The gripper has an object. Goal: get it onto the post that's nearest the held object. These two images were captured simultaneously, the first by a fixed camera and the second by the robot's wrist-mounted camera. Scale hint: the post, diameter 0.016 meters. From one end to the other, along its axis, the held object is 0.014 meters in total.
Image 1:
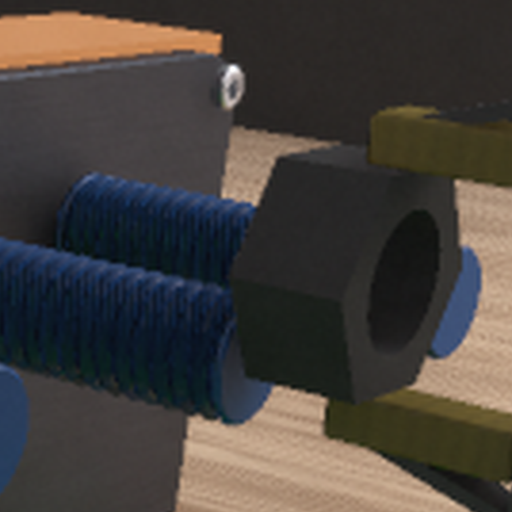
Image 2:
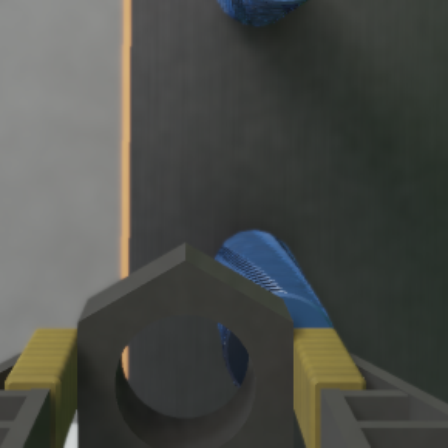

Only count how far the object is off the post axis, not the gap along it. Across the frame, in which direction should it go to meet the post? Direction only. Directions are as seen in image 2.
right
